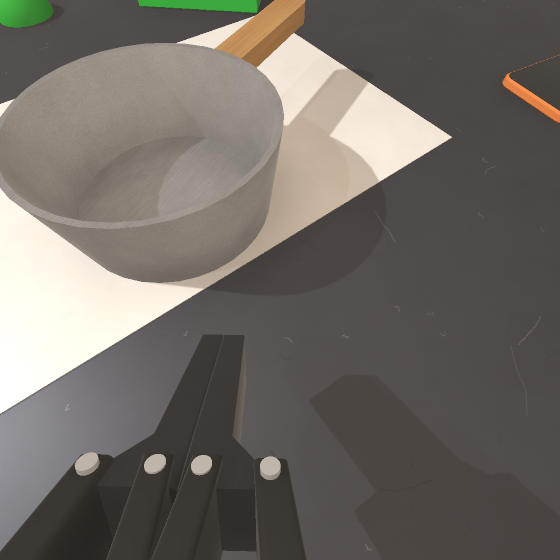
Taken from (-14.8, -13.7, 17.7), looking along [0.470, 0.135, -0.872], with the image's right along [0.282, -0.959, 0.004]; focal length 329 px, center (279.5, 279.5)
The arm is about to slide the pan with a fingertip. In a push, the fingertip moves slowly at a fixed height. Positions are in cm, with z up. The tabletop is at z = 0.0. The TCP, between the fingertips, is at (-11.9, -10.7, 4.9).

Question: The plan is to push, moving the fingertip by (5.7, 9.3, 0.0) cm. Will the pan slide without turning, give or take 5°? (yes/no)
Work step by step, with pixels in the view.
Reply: The push goes from (225, 358) to (96, 202).
In the view, it goes mostly up.
The center of mass is at (170, 168). Projected to the push's height, it's at (158, 136).
The push's line passes left of the center of mass.
Pushing up, left of the center of mass, turns it clockwise.
Answer: no

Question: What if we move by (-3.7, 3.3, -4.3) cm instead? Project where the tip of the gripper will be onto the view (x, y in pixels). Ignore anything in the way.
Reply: (143, 439)

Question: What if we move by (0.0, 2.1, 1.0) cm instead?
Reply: (168, 335)
